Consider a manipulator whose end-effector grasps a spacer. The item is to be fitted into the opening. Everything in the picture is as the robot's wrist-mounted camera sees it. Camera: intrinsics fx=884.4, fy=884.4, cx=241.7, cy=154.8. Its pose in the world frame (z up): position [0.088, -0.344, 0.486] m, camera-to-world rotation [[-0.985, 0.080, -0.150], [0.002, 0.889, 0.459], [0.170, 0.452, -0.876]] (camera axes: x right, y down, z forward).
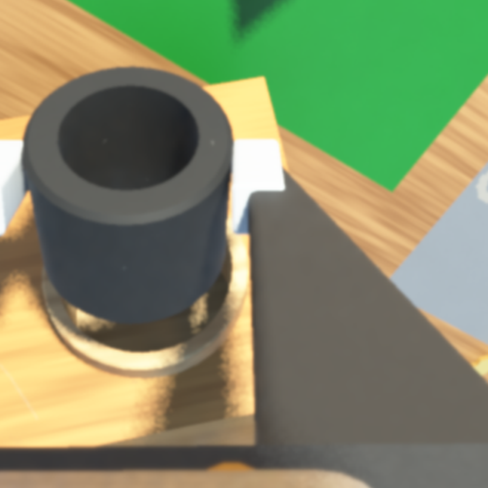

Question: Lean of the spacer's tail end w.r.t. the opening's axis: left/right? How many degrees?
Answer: 6 degrees right

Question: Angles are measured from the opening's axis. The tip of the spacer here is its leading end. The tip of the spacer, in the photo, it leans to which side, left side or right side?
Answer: left

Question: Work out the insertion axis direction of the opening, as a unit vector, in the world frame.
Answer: [-0.09, 0.84, -0.53]

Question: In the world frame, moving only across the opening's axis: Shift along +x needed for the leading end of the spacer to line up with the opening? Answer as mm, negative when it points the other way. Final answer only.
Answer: -0.7

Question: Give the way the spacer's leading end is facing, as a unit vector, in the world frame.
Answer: [0.00, 0.93, -0.38]

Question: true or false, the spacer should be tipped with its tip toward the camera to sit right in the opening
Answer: false

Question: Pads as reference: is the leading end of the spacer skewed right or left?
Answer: left
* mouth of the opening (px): (145, 267)
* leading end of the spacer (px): (134, 243)
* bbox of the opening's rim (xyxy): [57, 190, 232, 353]
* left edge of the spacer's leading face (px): (42, 260)
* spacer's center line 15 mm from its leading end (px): (132, 192)
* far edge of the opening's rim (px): (127, 193)
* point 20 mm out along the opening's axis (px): (134, 223)
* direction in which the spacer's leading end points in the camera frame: [-0.06, 0.65, 0.76]
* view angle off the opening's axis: 24 degrees
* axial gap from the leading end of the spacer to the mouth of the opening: 13.2 mm
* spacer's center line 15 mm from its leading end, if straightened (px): (125, 206)
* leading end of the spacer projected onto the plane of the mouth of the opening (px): (141, 271)
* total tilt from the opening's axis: 11 degrees
